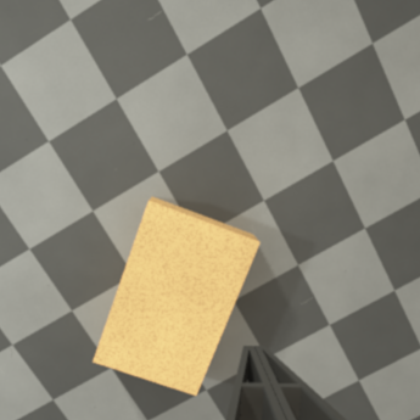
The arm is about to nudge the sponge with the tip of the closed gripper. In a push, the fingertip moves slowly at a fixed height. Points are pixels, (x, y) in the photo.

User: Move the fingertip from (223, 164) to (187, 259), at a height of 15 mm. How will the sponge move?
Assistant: It slides along with almost no turn.
